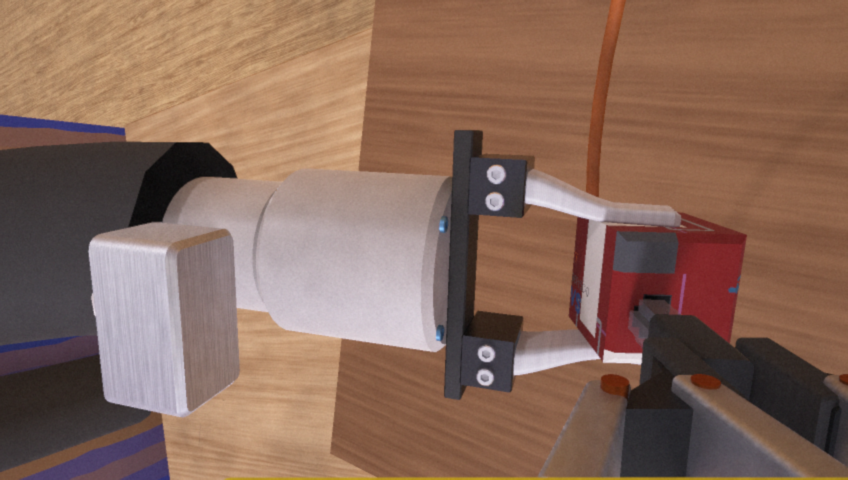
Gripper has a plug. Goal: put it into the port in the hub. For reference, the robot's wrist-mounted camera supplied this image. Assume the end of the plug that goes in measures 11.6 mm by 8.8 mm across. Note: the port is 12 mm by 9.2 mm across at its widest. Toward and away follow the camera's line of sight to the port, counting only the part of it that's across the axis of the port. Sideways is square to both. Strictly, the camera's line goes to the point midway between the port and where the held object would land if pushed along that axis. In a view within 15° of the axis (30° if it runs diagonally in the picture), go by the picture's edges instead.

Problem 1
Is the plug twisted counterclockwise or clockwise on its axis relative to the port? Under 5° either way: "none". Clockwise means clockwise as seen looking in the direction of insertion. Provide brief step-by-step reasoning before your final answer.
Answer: Across its leading end, its midline runs from (647, 339) to (651, 299)
Matched to the port, that would run from (646, 339) to (651, 299)
So it's rolled about 0°
Answer: none
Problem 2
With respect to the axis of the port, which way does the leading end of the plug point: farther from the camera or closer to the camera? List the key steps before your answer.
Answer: Leading end at (649, 319)
10 mm back along its center line: (663, 333)
If it were straight, that would be at (665, 333)
The difference has a component of 1.8 px closer to the camera
At about 3.67 px/mm, that's 1.8 / 3.67 = 0.5 mm
Its back end leans asin(0.5 / 10) = 3° that way, so its leading end points farther from the camera
Answer: farther
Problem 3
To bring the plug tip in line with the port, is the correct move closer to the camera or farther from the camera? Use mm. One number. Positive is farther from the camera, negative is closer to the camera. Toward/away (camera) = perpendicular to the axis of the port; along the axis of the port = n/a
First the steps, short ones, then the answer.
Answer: Leading end at (649, 319), port at (654, 316)
Gap along the axis ≈ 1.8 mm
Pushed straight in, it lands at (646, 317)
Its miss has a component of 5.3 px closer to the camera
Scale that way ≈ 3.4 px/mm
Offset = 5.3 / 3.4 = 1.6 mm
Answer: 1.6
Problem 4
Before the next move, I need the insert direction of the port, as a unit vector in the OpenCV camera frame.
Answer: [0.00, -0.21, 0.98]
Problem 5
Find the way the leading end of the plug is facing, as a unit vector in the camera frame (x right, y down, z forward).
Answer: [0.06, -0.21, 0.98]
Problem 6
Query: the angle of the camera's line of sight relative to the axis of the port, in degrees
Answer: 30
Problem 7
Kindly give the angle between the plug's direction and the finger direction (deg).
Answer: 3
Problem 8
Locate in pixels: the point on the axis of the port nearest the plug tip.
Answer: (657, 318)
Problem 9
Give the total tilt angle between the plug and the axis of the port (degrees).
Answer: 3
